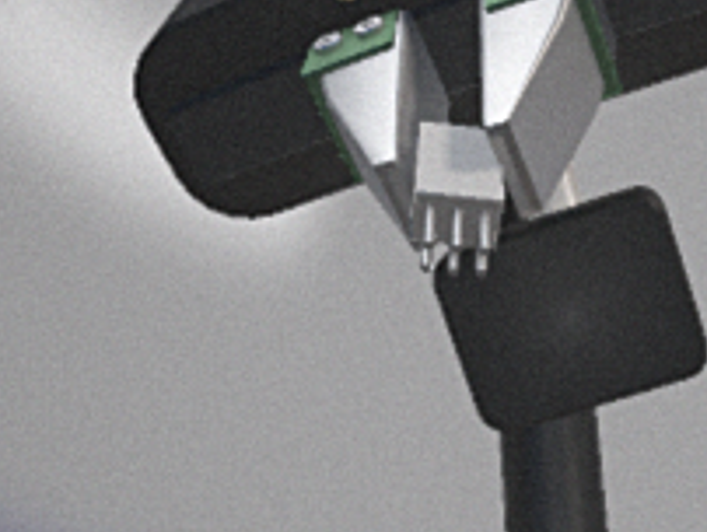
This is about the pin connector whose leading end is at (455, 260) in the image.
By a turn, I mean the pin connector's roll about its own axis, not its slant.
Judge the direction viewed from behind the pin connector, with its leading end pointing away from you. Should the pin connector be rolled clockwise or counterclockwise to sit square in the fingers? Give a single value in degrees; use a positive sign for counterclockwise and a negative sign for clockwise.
-29

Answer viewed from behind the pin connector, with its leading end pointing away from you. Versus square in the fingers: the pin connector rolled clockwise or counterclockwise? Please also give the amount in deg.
Counterclockwise, 29 degrees

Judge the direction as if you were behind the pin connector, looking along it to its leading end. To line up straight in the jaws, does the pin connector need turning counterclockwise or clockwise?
Clockwise

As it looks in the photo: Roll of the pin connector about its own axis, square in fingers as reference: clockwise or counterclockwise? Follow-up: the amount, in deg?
Clockwise, 29 degrees
